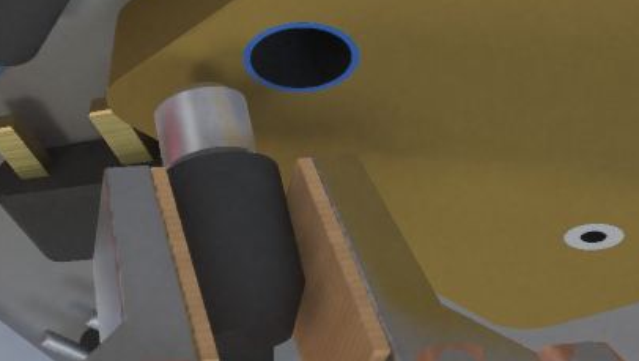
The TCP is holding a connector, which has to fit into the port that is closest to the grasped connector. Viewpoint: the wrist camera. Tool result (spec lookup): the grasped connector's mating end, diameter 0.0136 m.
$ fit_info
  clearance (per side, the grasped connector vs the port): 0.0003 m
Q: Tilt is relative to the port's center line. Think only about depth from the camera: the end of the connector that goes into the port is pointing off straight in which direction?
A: Toward the camera
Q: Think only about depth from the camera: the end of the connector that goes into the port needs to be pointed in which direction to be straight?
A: Away from the camera
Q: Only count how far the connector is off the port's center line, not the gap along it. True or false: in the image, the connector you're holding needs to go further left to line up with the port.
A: False
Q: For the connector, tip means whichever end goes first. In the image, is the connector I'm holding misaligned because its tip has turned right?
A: No
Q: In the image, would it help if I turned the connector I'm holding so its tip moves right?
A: Yes
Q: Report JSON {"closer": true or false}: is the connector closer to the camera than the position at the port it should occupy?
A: {"closer": false}
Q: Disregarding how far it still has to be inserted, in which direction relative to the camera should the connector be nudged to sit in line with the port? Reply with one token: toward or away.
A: toward
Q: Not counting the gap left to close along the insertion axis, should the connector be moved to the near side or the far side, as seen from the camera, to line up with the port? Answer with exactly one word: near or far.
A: near
